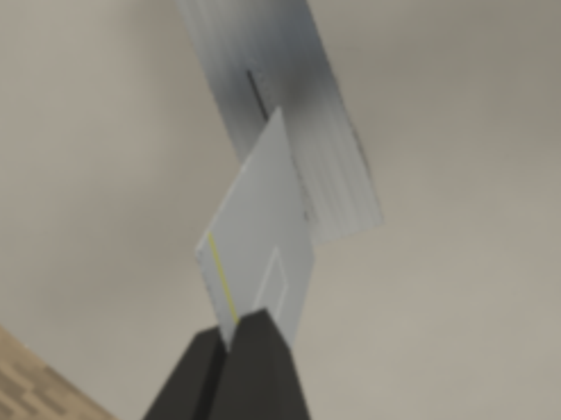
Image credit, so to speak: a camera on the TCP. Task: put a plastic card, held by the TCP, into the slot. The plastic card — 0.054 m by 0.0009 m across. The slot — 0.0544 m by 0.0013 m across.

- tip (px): (297, 186)
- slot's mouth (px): (277, 147)
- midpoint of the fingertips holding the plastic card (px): (243, 337)
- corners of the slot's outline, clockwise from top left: (246, 73), (250, 72), (307, 217), (303, 218)
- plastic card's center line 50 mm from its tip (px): (266, 270)
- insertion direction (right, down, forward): [0.00, -0.30, 0.95]
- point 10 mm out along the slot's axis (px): (276, 158)
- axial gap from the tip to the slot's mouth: 7 mm
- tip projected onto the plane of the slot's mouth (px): (297, 178)
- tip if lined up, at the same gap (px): (276, 155)

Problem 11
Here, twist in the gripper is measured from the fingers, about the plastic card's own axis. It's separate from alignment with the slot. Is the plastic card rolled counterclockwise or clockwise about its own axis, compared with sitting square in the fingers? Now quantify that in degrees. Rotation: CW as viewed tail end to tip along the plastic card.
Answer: clockwise, 13°

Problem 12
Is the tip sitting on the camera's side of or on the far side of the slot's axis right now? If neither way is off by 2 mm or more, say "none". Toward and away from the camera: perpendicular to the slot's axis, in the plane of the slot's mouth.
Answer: far side

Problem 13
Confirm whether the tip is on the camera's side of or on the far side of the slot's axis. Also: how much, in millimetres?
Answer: far side, 10 mm

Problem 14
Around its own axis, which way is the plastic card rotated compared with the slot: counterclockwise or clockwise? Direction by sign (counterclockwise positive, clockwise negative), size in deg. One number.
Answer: -8

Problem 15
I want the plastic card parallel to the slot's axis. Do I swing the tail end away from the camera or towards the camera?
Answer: towards

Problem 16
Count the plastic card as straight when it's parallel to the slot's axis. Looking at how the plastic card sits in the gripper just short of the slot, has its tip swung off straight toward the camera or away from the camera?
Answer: Its tip has swung 4° toward the camera.

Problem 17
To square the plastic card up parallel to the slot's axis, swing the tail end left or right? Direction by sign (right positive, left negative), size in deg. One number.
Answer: 8
